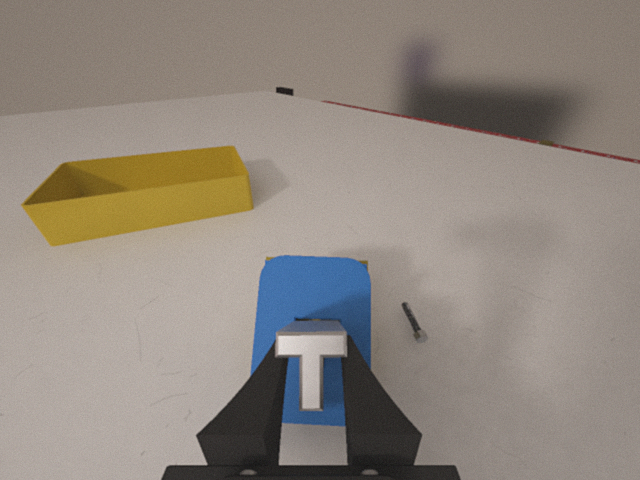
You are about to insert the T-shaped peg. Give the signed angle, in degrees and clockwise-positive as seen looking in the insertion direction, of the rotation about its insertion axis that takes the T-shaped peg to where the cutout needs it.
+3°
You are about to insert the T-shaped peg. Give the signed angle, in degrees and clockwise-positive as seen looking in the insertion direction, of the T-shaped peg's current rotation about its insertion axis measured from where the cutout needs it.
-3°
